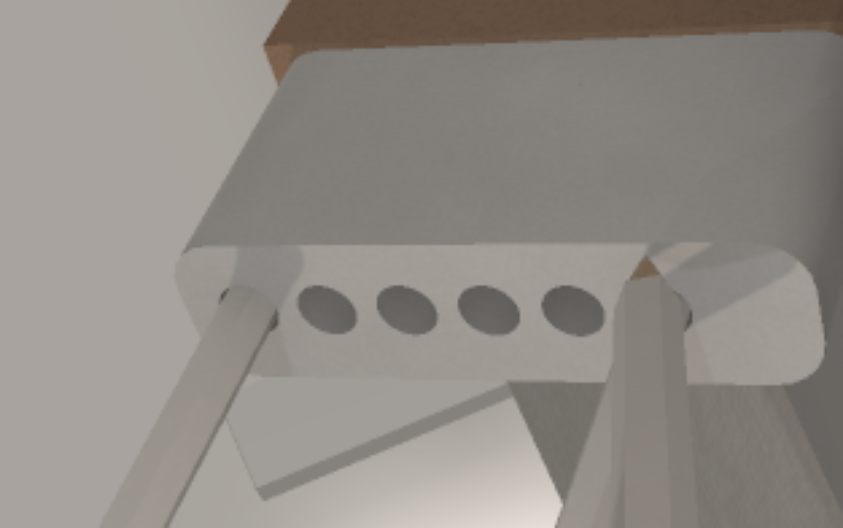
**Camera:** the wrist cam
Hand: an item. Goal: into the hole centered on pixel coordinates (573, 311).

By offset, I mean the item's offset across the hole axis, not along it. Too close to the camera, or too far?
Too close.
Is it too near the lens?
Yes
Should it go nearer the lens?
No
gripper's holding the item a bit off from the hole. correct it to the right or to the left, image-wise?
to the left
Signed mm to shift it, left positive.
5.9 mm
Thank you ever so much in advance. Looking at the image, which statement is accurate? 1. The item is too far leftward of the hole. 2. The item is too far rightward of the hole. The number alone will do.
2
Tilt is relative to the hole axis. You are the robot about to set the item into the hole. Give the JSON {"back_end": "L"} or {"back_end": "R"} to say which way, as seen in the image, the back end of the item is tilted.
{"back_end": "R"}
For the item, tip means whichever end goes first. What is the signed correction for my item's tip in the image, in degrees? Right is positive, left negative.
6°
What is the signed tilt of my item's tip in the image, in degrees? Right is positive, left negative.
-6°
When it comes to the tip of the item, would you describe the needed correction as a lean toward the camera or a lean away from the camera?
Toward
